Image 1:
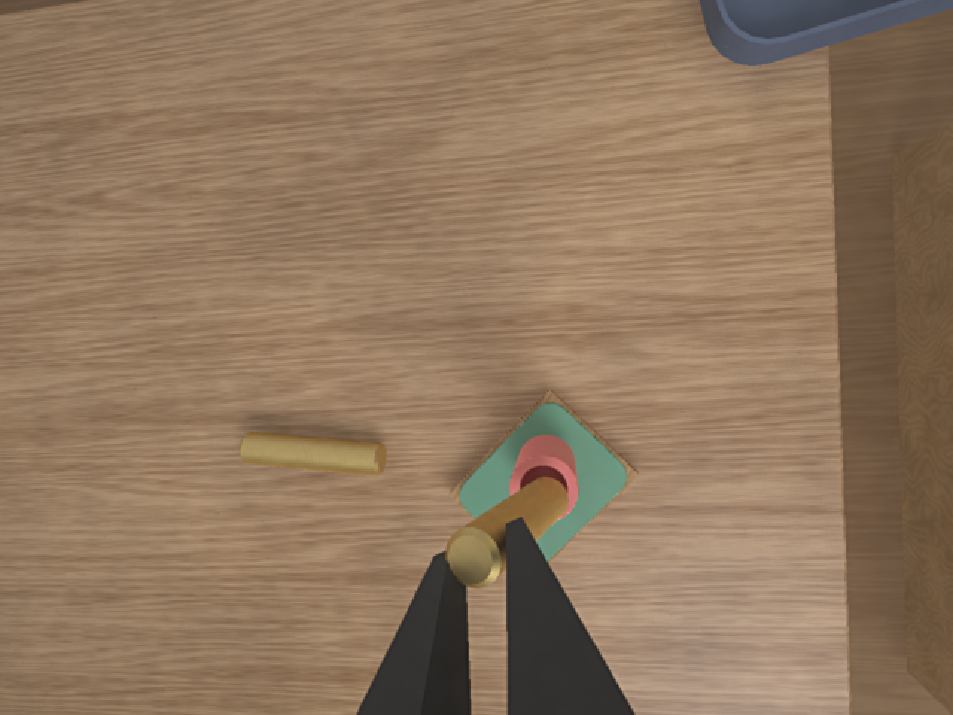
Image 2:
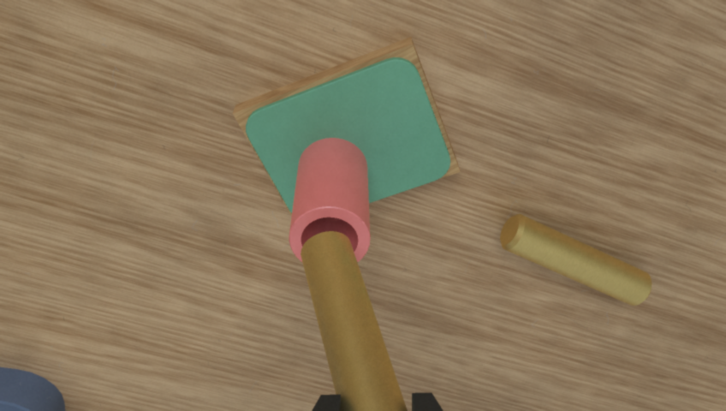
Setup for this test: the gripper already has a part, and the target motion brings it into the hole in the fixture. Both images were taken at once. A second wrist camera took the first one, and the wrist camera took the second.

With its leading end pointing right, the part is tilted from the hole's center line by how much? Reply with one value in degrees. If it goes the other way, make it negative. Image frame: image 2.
-14
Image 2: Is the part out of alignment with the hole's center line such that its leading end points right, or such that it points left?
Left
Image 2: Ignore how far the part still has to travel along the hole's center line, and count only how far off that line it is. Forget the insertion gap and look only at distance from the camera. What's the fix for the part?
Move it away from the camera.
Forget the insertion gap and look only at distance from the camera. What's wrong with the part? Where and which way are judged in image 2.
Too close to the camera.
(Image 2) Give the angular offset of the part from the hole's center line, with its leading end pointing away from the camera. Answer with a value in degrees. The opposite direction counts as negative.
-7
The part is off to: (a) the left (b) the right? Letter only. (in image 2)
a
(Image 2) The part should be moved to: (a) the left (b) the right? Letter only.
b
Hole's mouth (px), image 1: [543, 489]
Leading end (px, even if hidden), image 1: [548, 497]
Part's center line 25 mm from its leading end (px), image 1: [530, 511]
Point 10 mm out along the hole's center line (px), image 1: [542, 495]
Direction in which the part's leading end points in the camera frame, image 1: [0.41, -0.03, 0.91]
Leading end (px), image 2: [324, 246]
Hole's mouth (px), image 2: [329, 240]
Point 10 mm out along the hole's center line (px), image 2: [328, 257]
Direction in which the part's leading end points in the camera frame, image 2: [-0.25, -0.65, 0.71]
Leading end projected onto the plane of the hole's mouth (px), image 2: [325, 235]
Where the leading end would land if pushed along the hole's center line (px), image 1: [548, 493]
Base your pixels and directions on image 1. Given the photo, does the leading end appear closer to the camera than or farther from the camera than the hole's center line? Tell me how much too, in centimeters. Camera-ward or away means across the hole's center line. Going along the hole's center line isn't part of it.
0.15 cm farther
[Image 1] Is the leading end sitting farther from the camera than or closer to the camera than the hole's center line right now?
Farther
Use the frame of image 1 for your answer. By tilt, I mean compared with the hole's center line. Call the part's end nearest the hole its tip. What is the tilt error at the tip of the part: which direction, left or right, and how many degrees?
Right, 16°
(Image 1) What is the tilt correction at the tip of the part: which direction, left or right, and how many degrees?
Left, 16°
